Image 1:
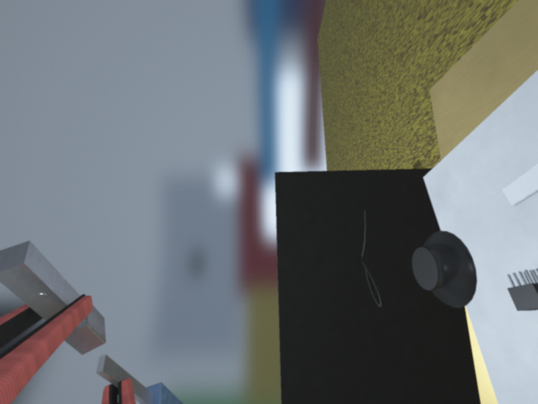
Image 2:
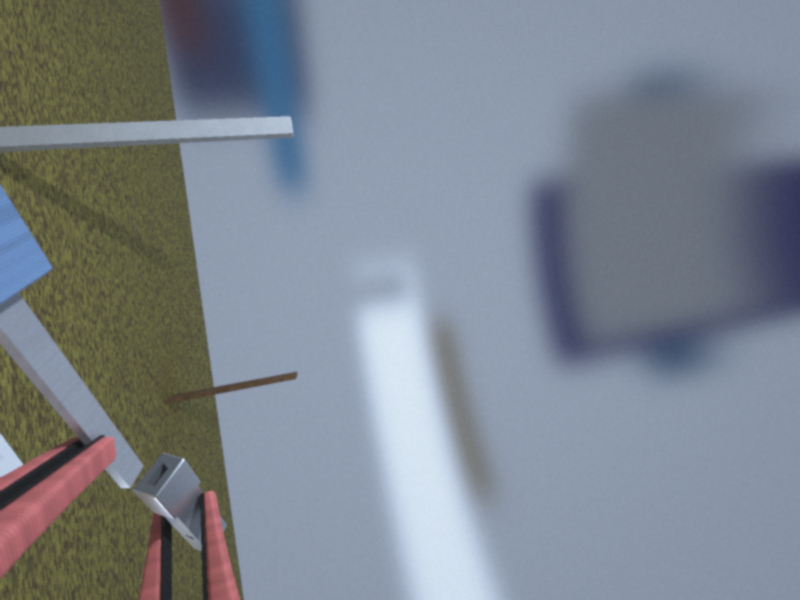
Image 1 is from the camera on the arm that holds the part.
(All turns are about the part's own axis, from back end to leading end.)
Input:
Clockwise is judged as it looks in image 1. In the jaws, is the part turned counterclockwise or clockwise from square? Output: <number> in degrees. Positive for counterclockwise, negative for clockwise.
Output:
31

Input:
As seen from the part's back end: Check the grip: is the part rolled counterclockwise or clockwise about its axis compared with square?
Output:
counterclockwise

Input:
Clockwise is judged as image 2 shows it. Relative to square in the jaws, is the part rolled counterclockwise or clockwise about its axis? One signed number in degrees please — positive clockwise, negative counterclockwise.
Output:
31

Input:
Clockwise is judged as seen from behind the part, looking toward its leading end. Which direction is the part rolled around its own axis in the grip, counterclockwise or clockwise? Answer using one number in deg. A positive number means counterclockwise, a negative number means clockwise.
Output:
31
